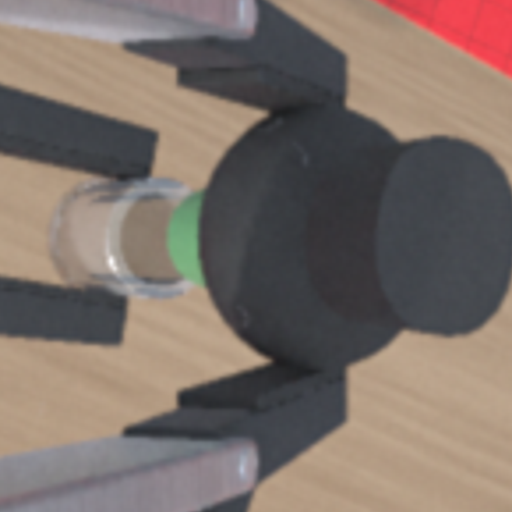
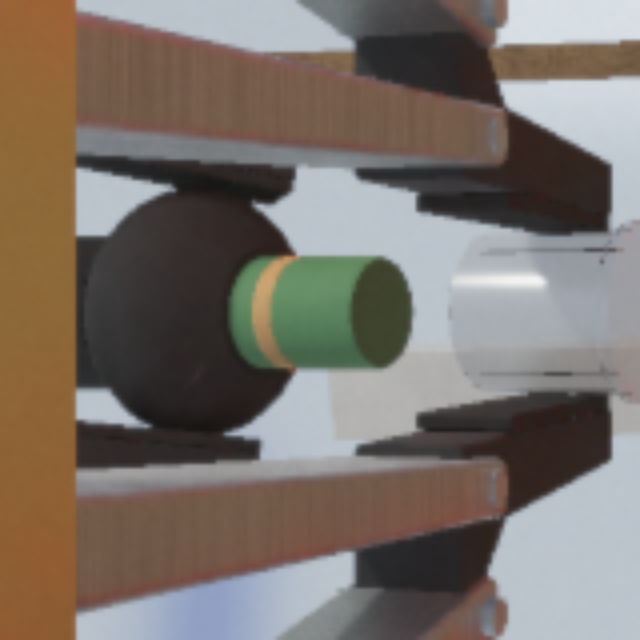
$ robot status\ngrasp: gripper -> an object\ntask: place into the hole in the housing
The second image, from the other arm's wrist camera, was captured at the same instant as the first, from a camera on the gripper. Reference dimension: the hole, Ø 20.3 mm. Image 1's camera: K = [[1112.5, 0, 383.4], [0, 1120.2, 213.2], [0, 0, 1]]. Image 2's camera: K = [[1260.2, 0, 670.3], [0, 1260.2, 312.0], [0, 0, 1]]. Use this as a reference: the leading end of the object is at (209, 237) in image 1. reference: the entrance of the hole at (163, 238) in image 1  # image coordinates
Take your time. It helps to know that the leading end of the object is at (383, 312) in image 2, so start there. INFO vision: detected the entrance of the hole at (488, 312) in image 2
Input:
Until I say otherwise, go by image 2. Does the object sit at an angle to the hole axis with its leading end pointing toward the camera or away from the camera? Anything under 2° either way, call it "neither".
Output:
neither
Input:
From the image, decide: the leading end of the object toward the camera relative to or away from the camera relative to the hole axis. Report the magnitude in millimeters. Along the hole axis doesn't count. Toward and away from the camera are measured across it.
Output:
Toward, 0.3 mm
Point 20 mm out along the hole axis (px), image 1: (210, 238)
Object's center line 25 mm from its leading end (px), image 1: (279, 237)
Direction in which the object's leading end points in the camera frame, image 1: [-0.63, 0.02, 0.78]
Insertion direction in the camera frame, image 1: [-0.63, 0.02, 0.78]
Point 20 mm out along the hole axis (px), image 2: (385, 312)
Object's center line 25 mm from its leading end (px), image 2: (263, 312)
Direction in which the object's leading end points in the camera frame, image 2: [0.93, 0.00, -0.36]
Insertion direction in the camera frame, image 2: [0.93, 0.00, -0.36]
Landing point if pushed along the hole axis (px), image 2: (487, 312)
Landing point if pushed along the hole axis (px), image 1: (162, 237)
